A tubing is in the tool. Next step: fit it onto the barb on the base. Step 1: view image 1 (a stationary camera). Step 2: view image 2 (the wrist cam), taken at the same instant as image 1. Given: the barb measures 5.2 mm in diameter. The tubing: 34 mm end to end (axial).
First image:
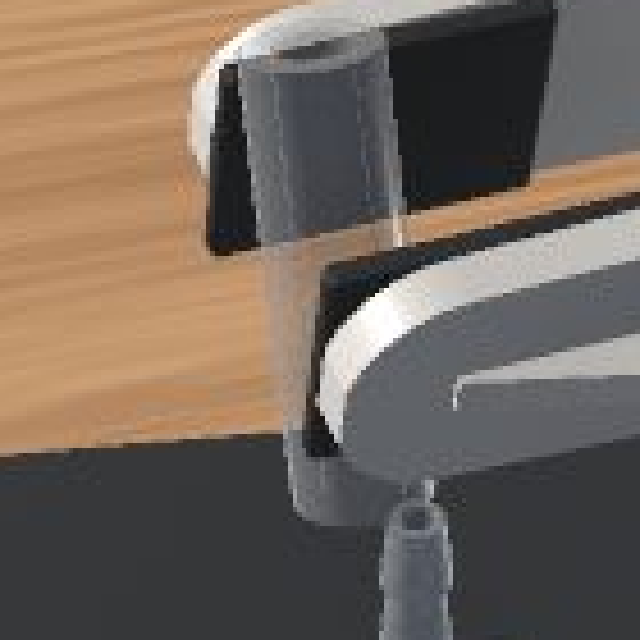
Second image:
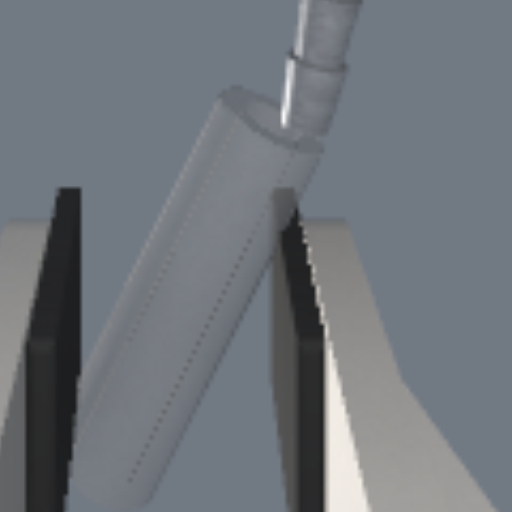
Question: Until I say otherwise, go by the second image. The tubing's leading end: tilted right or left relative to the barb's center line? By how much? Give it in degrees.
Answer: right, 14°

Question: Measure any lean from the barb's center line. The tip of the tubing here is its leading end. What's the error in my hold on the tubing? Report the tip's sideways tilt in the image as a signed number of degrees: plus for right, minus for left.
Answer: 14°

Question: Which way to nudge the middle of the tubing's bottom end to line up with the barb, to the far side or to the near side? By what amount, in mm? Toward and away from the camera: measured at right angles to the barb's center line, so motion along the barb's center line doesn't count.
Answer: near side, 2.6 mm

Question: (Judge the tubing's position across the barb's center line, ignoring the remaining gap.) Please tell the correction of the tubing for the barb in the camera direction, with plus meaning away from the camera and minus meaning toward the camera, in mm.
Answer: -2.6 mm
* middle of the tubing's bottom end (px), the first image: (364, 496)
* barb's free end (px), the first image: (417, 518)
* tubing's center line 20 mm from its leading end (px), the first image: (333, 235)
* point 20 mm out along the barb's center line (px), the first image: (419, 290)
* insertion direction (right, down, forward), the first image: [-0.05, 0.85, 0.53]
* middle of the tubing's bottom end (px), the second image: (273, 120)
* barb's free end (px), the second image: (304, 125)
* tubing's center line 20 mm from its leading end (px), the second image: (172, 322)
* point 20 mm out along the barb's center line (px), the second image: (257, 354)
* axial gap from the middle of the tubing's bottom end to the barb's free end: 1.3 mm
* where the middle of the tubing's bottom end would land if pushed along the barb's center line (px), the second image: (276, 105)
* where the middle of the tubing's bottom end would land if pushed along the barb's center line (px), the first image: (364, 510)
